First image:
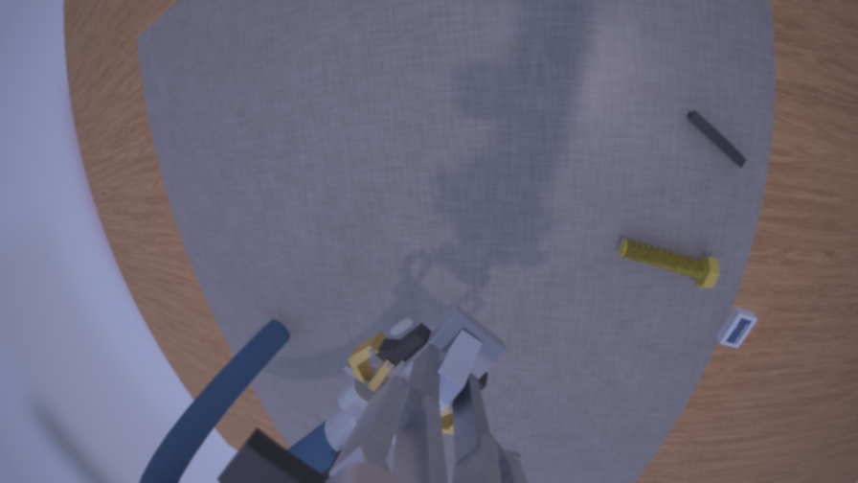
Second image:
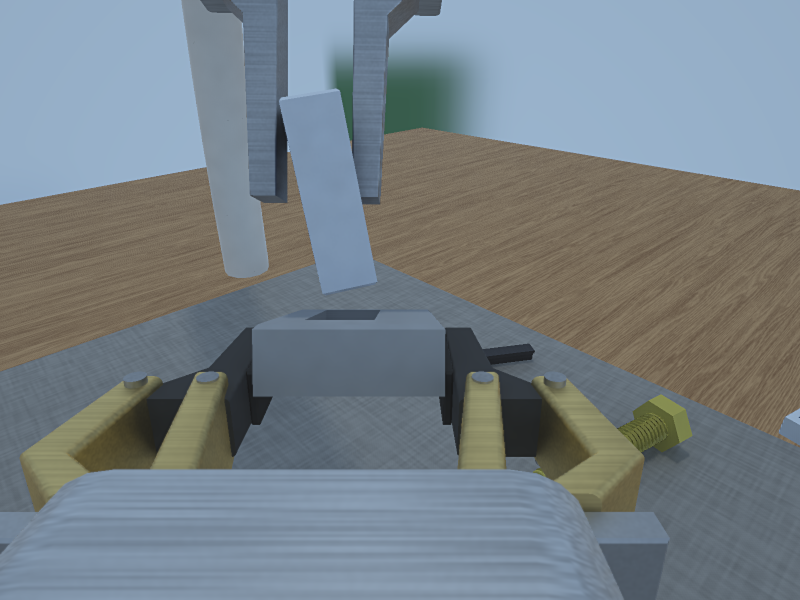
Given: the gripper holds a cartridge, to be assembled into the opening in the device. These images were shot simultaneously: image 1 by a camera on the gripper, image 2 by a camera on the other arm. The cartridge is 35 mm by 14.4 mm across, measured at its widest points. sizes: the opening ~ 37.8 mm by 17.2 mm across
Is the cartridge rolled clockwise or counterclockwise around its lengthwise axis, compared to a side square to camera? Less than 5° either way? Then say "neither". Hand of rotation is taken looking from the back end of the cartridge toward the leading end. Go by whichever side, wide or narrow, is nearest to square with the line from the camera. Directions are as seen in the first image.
clockwise

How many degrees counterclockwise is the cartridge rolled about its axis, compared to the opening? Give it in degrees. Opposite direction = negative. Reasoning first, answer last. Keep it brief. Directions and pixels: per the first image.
Across its leading end, its midline runs from [449, 350] to [466, 361]
Matched to the opening, that would run from [450, 349] to [465, 363]
So it's rolled about 10° counterclockwise
Final answer: 10

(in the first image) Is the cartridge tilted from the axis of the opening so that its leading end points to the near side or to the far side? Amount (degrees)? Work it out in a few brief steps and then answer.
Leading end at [457, 356]
30 mm back along its center line: [444, 382]
If it were straight, that would be at [459, 380]
The difference has a component of 1.6 px to the far side
At about 1.57 px/mm, that's 1.6 / 1.57 = 1.0 mm
Its back end leans asin(1.0 / 30) = 2° that way, so its leading end points to the near side
Final answer: 2° to the near side

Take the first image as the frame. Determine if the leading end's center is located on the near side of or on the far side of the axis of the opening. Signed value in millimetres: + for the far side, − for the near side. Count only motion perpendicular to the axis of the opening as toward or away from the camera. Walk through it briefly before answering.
The first image: leading end at [457, 356], opening at [454, 355]
The second image: leading end at [344, 277], opening at [347, 314]
Let g be the gap along the axis, d the offset away from the first image's camera, and s the offset to the right in the first image
s ≈ 2.3 mm
In the first image it looks 0.8 mm out along the axis: 0.44 g + 0.9 d - 0.01 s = 0.8
In the second image it looks 10.6 mm out along the axis: 1.0 g - 0.06 d + 0.04 s = 10.6
Solving: g = 10.3 mm, d = -4.1 mm
Final answer: -4.1

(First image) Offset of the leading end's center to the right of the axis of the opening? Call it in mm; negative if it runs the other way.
2.3

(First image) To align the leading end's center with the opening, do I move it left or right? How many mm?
2.3 mm left

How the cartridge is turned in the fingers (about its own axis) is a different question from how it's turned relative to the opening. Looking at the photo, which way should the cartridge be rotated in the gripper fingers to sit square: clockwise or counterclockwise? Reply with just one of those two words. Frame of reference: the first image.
clockwise

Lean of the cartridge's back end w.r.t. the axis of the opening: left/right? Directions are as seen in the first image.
left

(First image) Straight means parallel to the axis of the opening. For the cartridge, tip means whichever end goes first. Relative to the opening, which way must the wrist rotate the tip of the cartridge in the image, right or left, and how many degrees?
Left, 16 degrees
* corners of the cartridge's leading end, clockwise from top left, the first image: [462, 330], [481, 342], [453, 379], [436, 368]
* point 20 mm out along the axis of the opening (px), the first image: [454, 369]
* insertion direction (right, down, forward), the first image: [0.05, -0.13, 0.99]
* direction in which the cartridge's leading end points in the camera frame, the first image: [0.32, -0.18, 0.93]
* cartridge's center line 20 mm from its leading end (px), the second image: [330, 209]
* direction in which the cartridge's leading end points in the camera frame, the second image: [0.18, 0.95, 0.26]
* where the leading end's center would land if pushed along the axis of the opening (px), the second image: [344, 313]
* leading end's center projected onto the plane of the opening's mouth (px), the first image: [457, 349]

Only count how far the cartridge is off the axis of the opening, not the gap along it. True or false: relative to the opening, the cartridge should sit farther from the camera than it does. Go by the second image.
False

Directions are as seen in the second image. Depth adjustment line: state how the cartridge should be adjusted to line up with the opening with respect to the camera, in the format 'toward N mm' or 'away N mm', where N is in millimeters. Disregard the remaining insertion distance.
toward 4.7 mm
